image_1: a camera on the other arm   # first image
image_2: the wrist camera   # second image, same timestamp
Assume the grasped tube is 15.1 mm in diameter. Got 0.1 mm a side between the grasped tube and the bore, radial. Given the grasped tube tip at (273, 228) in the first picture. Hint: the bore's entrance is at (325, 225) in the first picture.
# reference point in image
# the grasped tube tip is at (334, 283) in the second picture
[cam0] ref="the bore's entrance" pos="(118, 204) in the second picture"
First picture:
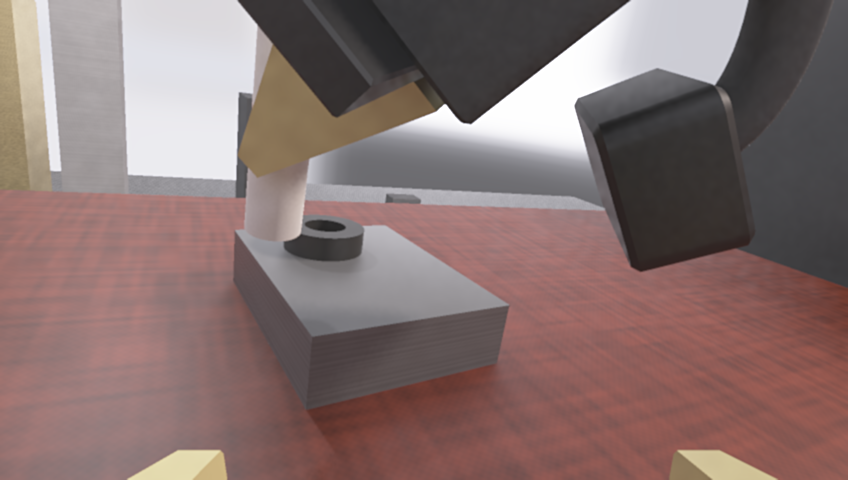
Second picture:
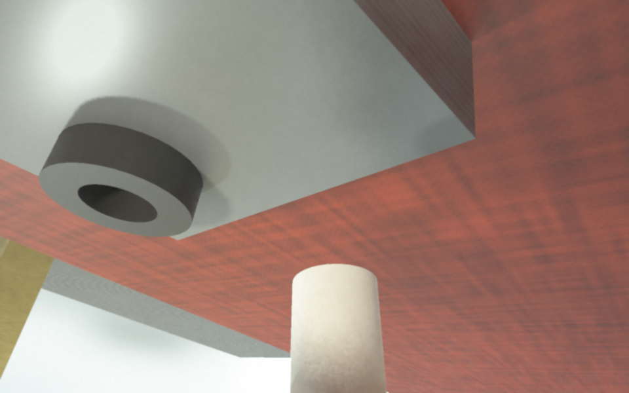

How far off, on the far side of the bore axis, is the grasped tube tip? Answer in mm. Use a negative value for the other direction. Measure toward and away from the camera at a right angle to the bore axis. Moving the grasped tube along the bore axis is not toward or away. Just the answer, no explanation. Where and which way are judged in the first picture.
-41
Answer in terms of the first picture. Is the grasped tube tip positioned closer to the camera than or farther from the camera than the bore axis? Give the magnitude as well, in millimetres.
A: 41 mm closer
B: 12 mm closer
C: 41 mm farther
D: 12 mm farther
A
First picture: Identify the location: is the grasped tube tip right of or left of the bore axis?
Left
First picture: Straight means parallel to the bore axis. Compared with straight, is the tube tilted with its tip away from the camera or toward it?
It's tilted with its tip away from the camera.
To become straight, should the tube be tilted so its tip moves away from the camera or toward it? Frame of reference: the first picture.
It should be tilted so its tip moves toward the camera.
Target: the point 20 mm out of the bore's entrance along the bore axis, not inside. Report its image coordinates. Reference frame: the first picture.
(329, 172)
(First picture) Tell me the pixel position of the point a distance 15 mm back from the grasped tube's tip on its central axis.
(277, 178)
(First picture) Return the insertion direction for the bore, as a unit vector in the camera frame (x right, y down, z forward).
[-0.14, 0.95, 0.29]
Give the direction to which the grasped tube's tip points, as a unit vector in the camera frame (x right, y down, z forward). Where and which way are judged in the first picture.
[-0.22, 0.88, 0.43]
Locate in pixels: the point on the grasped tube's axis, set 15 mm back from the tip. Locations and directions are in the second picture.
(337, 369)
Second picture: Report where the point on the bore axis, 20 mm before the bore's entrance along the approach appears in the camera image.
(79, 302)
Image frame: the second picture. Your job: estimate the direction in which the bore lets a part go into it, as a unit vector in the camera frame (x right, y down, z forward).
[0.14, -0.86, 0.49]
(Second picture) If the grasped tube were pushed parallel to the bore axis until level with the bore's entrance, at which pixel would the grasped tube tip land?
(341, 230)
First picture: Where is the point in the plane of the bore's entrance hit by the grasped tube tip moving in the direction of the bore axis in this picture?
(271, 263)
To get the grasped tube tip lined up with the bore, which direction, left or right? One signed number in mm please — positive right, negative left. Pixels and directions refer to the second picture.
-43
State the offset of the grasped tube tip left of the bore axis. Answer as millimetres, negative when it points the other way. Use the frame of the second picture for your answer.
-43
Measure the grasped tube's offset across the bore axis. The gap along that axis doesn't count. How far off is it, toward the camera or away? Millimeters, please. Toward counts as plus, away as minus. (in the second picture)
+13 mm
